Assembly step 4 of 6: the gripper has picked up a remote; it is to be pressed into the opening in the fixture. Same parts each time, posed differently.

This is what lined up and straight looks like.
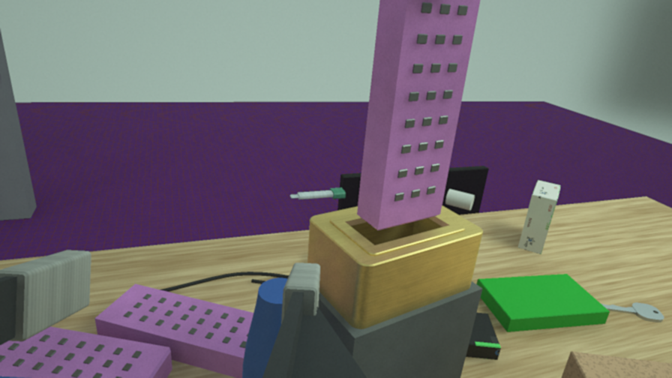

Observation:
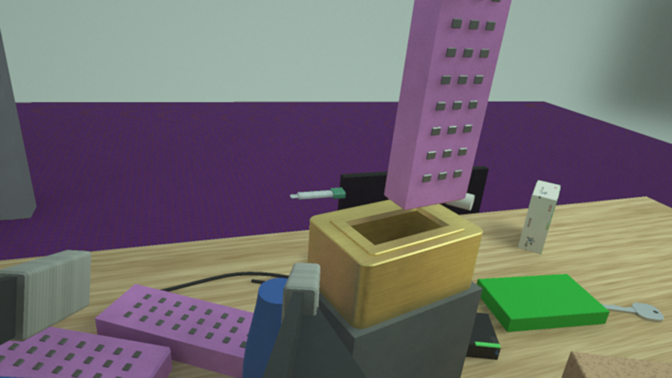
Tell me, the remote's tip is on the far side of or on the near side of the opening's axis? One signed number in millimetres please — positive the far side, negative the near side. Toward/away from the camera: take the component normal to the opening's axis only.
12.5
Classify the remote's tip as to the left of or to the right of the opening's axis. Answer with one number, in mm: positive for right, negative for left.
11.7
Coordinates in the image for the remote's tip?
(424, 199)
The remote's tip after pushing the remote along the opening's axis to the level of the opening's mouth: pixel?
(421, 216)
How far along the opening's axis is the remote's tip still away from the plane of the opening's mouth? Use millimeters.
10.6 mm
